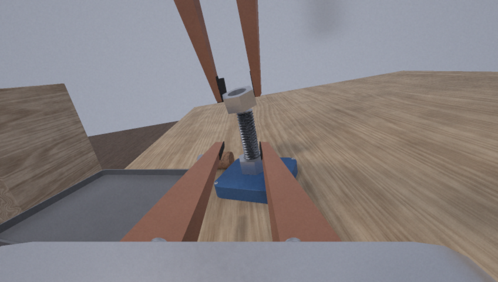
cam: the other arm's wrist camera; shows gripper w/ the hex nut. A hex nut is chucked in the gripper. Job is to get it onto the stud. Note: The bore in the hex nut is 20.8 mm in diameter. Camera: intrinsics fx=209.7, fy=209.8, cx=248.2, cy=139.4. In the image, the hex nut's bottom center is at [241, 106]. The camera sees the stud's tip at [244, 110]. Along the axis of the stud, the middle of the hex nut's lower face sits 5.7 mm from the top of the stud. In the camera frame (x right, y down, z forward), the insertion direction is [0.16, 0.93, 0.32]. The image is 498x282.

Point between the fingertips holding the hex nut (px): [238, 98]
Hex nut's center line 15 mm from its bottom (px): [237, 93]
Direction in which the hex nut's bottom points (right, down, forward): [0.28, 0.84, 0.46]
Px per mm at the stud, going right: 0.9
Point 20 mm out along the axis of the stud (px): [241, 92]
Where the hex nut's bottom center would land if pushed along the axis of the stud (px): [242, 111]
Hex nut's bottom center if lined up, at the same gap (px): [243, 105]

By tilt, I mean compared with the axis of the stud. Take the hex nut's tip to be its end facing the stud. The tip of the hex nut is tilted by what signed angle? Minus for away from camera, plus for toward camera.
-9°

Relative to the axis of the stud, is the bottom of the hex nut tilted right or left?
Right

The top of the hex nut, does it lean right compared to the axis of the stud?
No

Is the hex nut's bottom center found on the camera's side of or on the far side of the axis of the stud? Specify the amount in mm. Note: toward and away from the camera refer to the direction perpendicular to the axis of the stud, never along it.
Unclear from this view: probably between 14.0 mm to the camera's side and 11.0 mm to the far side. I'd look again from closer, or from another side.

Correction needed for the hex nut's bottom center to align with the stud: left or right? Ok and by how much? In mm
Right, 2.1 mm
